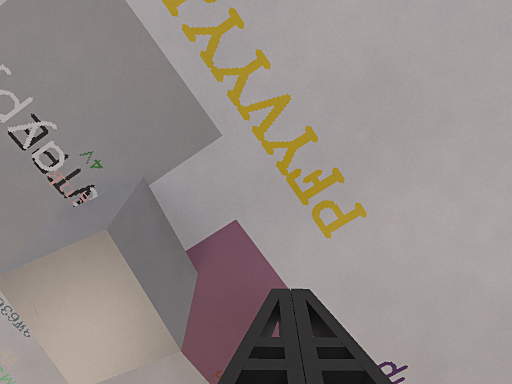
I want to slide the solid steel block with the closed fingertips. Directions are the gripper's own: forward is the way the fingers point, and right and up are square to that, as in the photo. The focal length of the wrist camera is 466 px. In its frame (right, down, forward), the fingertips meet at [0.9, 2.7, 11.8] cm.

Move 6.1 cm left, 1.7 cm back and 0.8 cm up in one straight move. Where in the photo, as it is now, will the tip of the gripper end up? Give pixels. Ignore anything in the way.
[9, 309]

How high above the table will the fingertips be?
3.7 cm

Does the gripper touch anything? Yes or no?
Yes
